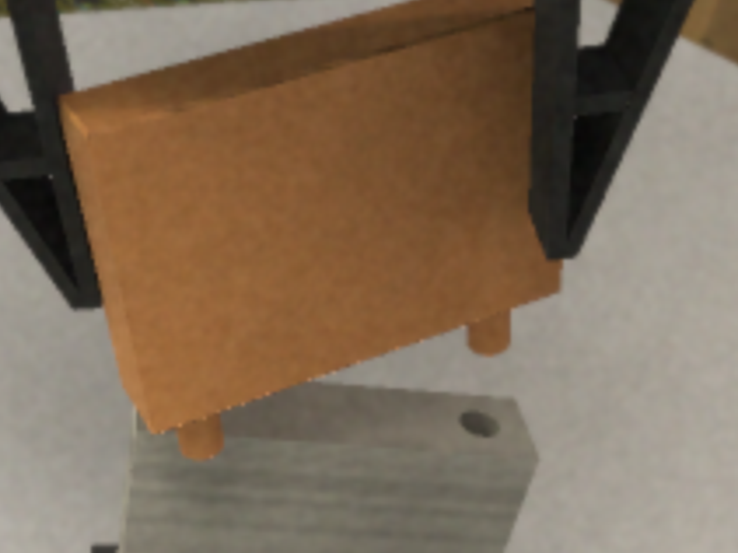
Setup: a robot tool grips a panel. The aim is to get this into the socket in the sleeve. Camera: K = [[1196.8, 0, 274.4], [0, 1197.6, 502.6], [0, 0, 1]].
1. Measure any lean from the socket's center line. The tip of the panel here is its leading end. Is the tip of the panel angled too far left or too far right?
Too far right
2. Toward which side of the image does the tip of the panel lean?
Right
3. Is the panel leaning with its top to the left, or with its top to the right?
Top to the left
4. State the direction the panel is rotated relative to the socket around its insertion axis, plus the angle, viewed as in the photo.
counterclockwise, 19.0°
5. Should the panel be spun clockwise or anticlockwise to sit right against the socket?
clockwise
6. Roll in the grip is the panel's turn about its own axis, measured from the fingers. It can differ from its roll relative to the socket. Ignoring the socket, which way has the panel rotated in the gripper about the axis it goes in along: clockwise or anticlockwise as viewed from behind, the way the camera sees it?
anticlockwise
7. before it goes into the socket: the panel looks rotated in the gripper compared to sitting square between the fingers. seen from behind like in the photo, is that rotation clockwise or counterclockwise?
counterclockwise
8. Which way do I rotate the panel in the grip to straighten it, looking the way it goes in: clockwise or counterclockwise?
clockwise
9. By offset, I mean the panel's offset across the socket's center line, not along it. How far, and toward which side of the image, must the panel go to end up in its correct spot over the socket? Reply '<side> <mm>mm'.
left 1mm
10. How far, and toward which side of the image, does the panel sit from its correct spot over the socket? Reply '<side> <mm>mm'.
right 1mm
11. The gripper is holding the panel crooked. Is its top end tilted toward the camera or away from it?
toward
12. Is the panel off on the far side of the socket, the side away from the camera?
No
